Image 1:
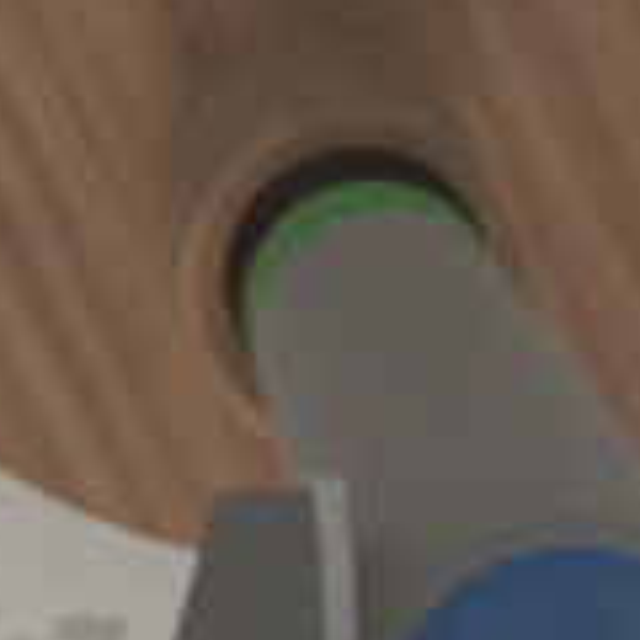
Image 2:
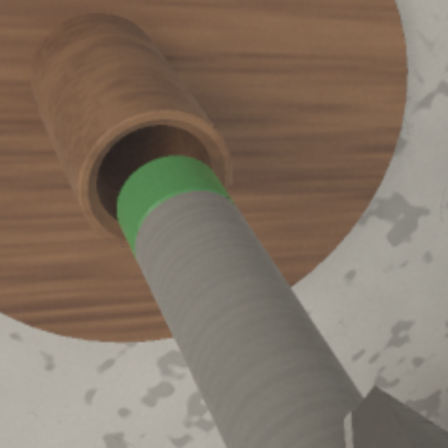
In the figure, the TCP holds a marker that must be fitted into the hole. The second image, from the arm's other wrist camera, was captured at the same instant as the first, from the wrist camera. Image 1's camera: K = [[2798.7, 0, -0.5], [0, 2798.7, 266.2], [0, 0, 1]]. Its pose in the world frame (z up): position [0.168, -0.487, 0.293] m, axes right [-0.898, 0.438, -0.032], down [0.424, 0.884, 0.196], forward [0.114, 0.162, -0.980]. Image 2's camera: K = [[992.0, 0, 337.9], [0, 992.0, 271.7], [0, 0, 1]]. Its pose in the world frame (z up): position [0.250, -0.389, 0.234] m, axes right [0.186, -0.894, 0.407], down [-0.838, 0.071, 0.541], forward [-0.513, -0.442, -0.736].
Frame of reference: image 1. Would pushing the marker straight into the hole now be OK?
Yes. It's lined up and straight, so guide it straight in.
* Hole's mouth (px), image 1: [360, 285]
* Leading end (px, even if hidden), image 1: [368, 302]
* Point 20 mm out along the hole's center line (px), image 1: [387, 344]
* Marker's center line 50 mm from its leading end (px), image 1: [457, 488]
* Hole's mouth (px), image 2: [158, 183]
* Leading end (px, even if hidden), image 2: [168, 201]
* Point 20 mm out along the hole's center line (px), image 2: [192, 242]
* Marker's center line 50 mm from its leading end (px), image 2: [272, 384]
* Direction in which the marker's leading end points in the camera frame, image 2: [-0.40, -0.54, 0.74]
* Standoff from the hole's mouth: 6.2 mm
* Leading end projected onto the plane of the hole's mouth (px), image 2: [158, 183]
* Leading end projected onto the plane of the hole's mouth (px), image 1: [360, 285]
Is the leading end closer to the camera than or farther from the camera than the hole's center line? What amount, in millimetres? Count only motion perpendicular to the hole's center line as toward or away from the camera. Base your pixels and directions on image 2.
0.0 mm
